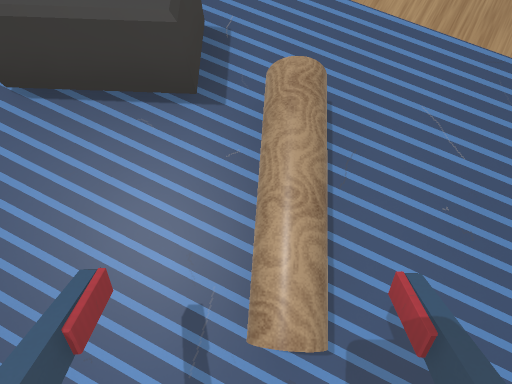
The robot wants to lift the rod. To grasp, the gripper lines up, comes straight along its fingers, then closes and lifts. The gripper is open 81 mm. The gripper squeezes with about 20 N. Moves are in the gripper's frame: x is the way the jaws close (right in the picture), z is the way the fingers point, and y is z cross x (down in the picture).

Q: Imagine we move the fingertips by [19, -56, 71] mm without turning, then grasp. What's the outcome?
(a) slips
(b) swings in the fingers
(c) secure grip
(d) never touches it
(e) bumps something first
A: d
